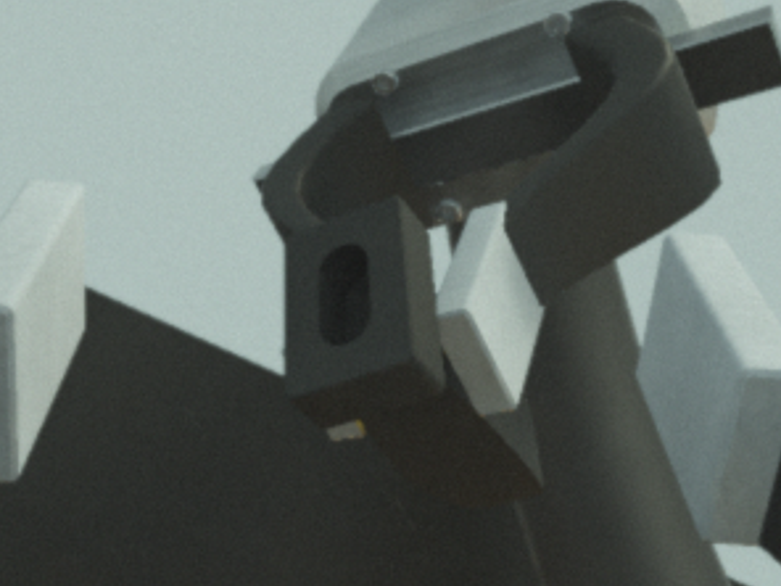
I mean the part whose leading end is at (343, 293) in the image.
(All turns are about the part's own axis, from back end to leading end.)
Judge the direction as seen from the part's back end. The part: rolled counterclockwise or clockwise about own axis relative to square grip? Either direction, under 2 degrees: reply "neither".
Clockwise
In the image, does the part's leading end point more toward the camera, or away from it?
Toward
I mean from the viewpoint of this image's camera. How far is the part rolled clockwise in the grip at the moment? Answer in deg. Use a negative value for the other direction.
-8
